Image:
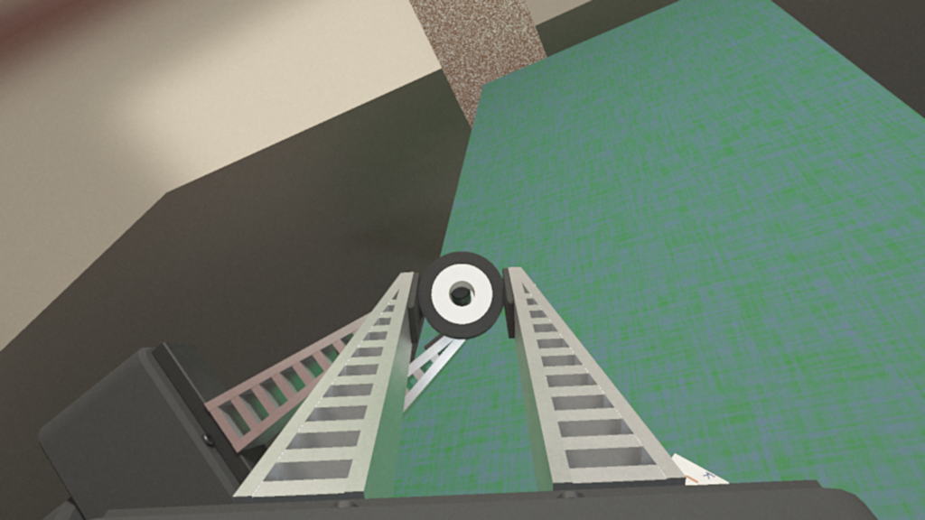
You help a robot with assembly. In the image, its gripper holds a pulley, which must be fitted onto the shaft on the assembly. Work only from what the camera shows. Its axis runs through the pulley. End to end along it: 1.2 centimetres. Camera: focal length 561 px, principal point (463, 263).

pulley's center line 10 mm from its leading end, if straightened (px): (460, 294)
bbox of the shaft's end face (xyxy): [450, 279, 468, 297]
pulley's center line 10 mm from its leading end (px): (461, 294)
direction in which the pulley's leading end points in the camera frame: [-0.01, 0.20, 0.98]
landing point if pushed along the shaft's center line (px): (461, 299)

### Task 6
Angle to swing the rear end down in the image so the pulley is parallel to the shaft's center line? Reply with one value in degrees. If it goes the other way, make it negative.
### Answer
0
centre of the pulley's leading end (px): (461, 299)
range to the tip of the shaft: 18.4 cm
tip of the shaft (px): (459, 288)

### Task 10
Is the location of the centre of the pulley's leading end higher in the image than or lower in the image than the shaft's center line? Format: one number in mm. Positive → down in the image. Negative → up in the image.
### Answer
4

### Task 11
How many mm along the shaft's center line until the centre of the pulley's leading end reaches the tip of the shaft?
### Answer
Hard to tell from nearly end-on: roughly 0 to 12 mm. A look from the side would settle it.
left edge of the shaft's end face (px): (450, 288)
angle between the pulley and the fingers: 36 degrees
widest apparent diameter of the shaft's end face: 19 px
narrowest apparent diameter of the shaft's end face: 18 px
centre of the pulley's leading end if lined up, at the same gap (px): (459, 288)
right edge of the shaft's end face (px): (468, 288)
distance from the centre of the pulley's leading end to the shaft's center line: 4 mm
